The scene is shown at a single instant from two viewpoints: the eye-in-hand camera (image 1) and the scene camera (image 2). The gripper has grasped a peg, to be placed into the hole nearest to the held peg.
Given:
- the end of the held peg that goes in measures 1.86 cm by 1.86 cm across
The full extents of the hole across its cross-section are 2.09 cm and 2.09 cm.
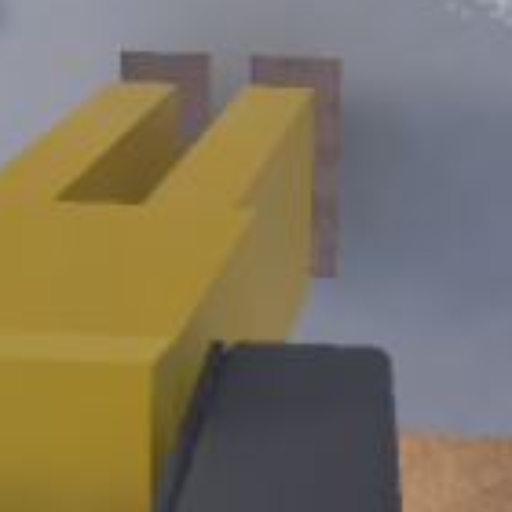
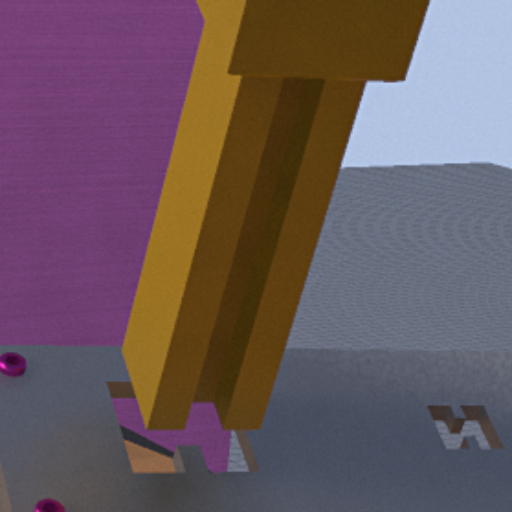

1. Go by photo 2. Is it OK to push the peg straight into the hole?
Yes. It's lined up and straight, so guide it straight in.
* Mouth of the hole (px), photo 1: (228, 164)
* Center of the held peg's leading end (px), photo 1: (211, 183)
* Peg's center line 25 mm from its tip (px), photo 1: (165, 245)
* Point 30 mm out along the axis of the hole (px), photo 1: (178, 234)
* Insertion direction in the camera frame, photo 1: [0.08, -0.07, 0.99]
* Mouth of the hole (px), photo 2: (182, 426)
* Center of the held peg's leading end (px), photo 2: (188, 395)
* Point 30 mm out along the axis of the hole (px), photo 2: (223, 281)
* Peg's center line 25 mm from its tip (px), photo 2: (222, 272)
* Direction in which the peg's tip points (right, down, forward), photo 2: [-0.20, 0.81, 0.55]
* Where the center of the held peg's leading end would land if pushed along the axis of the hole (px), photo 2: (179, 428)
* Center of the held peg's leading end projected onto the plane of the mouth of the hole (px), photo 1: (222, 168)

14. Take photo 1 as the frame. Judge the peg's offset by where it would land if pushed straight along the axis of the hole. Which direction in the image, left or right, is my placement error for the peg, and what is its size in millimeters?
Left, 0.6 mm

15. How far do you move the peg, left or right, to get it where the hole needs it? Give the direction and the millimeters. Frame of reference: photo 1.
0.6 mm right
